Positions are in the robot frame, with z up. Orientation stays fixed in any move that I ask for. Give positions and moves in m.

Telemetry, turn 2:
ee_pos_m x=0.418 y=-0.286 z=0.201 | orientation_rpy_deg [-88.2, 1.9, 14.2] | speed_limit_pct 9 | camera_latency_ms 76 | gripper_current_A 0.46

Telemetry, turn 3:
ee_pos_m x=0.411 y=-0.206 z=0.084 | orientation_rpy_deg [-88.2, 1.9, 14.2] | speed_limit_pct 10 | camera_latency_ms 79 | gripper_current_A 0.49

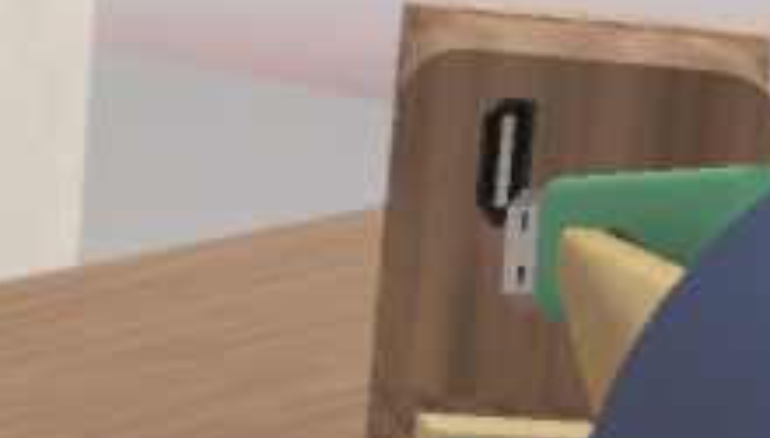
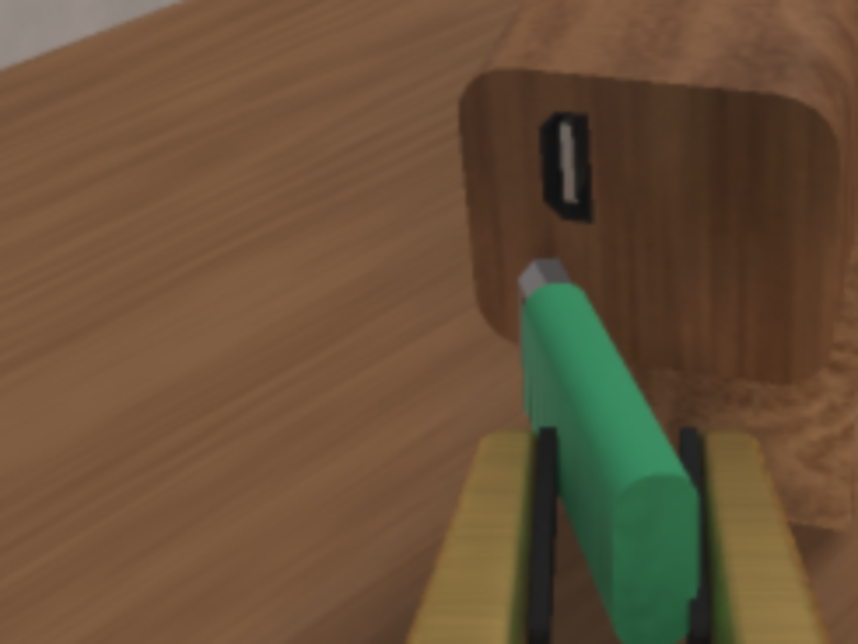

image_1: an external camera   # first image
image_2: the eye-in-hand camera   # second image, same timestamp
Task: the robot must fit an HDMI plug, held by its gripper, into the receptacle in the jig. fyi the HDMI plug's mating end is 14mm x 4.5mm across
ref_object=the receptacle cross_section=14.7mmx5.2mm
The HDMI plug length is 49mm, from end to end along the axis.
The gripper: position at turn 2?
x=0.418 y=-0.286 z=0.201
